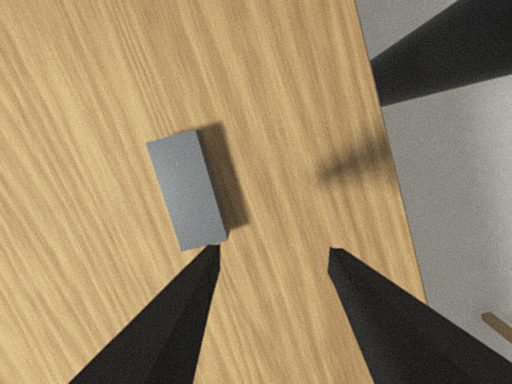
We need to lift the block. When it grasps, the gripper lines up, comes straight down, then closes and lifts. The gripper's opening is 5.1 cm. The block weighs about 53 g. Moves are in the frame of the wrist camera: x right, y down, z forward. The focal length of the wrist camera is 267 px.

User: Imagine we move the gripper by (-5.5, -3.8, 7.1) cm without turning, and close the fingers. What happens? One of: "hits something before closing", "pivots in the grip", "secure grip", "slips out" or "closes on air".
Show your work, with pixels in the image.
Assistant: Open fingertips: (158, 181) and (227, 183)
Their height above the table: 0.7 cm
Way in: clear.
The fingers overlap it by 1.4 cm from their tips.
Width at the pads: 3.9 cm
Once gripped, the pads press on it about 15° from head-on.
Weight: about 53 g
Center of mass: (191, 190), 0.6 cm horizontally from the middle of where it's gripped
The pads can hold that.
Answer: secure grip
